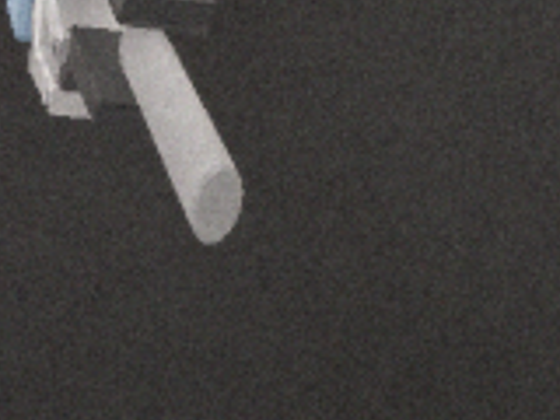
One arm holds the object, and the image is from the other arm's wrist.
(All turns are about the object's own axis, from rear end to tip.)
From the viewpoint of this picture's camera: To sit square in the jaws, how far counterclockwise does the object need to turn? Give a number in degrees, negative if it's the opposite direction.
-8.3
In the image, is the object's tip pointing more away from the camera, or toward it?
toward
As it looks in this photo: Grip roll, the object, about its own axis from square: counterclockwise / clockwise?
counterclockwise
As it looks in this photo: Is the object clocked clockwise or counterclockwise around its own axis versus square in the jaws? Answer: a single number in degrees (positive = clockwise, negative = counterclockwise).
-8.3
